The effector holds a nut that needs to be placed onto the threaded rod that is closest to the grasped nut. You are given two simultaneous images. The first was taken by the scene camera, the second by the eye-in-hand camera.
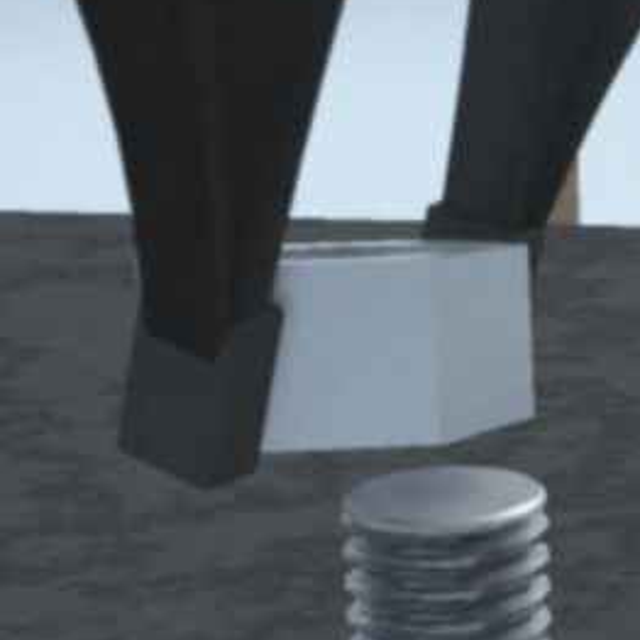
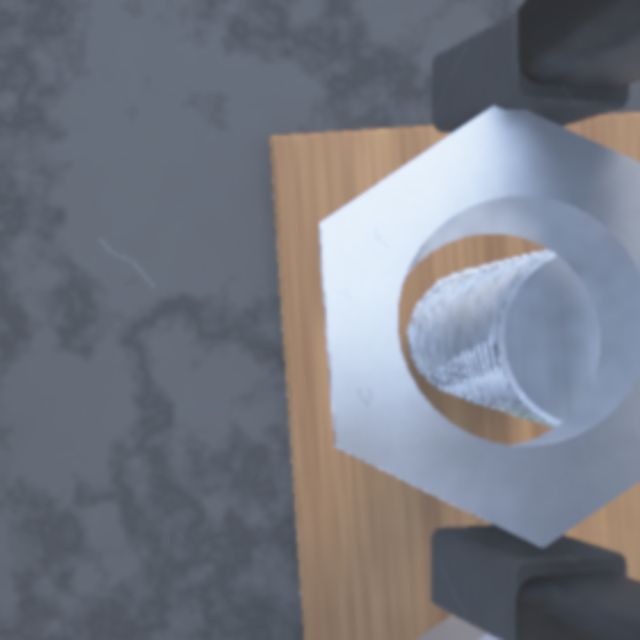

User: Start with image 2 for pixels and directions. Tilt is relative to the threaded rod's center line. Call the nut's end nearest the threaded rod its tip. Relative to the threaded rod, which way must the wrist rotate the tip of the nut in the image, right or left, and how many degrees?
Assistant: Left, 4 degrees
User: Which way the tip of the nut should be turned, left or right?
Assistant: It should be turned to the left.
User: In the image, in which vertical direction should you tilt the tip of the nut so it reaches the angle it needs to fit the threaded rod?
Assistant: Up
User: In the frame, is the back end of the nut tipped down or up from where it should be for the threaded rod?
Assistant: up
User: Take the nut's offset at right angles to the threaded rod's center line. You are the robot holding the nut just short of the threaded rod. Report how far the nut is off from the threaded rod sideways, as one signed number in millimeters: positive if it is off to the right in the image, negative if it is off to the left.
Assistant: -13.6 mm
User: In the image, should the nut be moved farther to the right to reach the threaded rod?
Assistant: Yes
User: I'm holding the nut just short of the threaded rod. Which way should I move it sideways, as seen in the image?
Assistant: Right.
